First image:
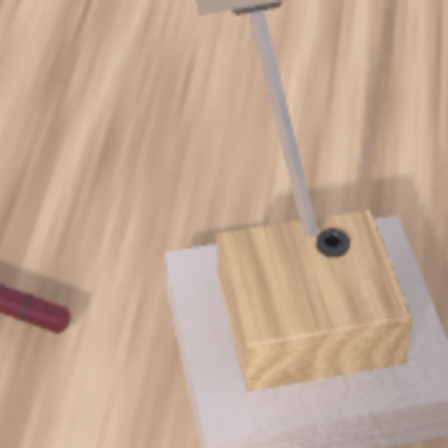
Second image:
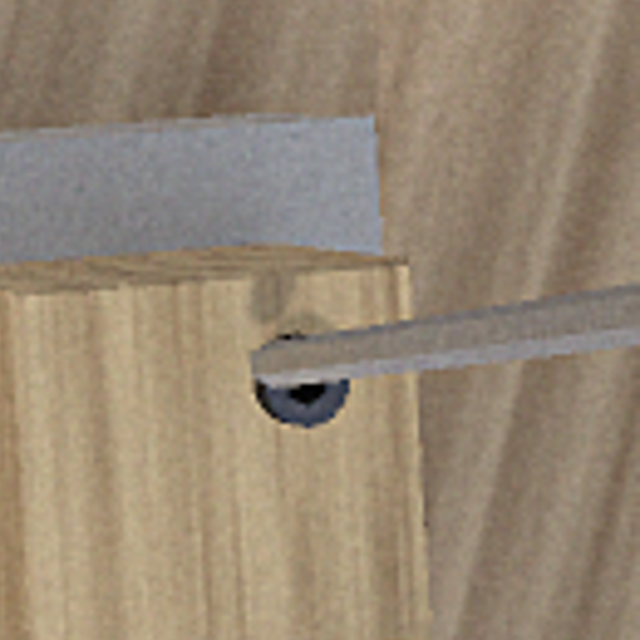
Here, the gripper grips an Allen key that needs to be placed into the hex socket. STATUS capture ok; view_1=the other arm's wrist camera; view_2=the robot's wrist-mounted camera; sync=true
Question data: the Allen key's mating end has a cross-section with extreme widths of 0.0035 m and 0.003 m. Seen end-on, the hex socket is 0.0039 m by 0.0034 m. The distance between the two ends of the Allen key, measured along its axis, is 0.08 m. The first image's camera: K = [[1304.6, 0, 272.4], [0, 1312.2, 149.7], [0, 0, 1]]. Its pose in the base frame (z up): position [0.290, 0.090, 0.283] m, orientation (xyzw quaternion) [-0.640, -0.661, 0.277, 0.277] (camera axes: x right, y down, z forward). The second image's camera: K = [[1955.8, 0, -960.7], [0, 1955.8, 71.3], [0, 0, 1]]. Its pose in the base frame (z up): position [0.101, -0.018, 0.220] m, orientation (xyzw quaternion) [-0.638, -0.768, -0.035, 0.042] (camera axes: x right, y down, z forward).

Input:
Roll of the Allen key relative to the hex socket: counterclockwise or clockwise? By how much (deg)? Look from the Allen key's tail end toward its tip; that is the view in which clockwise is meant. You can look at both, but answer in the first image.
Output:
Can't tell exactly from this view: probably between 10.0 deg clockwise and 18.0 deg counterclockwise. A closer look or another angle would help.
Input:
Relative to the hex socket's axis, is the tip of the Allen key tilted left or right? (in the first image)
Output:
right
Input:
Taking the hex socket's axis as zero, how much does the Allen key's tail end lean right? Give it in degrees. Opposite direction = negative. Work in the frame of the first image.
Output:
-13.7
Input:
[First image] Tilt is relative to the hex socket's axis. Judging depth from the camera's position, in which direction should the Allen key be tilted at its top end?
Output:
Toward the camera's position
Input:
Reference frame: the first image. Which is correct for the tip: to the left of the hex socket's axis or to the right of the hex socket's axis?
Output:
left
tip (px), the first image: x=310, y=232
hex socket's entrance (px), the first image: x=333, y=240
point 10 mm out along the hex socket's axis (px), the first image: x=335, y=207
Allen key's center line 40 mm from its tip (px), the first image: x=270, y=69
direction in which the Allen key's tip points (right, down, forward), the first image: [0.21, 0.82, 0.53]
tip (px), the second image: x=269, y=365
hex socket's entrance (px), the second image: x=307, y=381
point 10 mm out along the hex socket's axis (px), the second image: x=410, y=403
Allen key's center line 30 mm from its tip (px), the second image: x=520, y=330
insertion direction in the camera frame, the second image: [-0.11, 0.00, 0.99]
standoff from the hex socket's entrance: 2 mm
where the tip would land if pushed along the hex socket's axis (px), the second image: x=254, y=362
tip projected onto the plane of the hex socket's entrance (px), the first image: x=310, y=237
